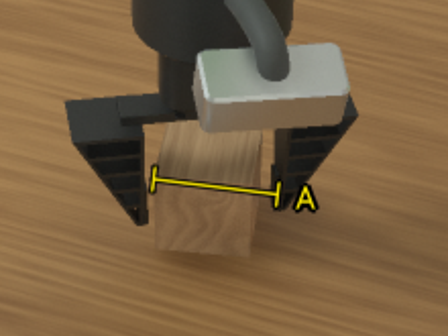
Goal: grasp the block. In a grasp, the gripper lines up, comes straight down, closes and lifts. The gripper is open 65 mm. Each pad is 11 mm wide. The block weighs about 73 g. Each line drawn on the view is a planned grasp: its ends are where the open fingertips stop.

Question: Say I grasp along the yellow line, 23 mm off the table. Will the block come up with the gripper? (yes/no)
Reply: yes
